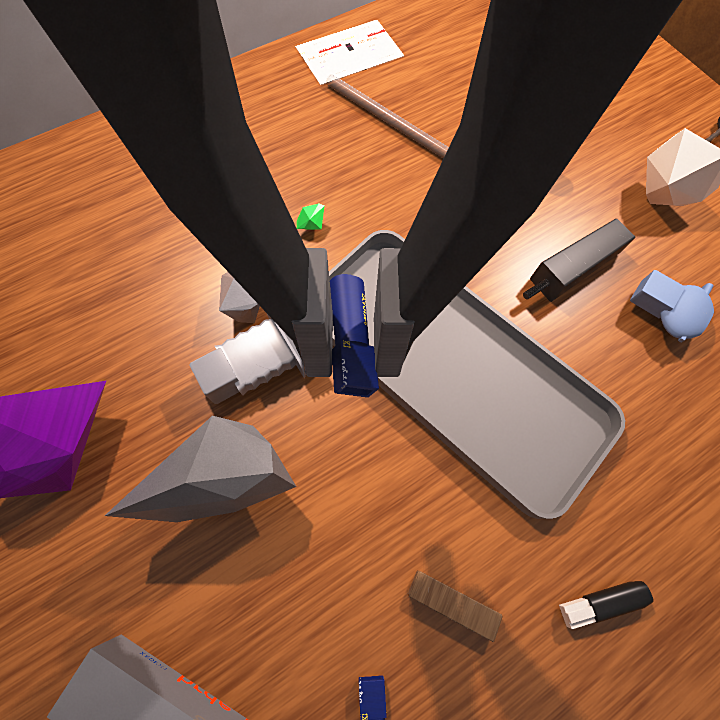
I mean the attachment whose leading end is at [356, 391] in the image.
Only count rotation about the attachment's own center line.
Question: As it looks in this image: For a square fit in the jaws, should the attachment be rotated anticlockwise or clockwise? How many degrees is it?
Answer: anticlockwise, 27°

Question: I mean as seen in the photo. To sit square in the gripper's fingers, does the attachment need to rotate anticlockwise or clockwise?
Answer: anticlockwise

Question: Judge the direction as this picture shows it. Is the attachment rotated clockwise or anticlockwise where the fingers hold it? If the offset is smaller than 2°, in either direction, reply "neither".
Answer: clockwise

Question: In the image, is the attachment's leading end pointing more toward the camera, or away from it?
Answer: toward
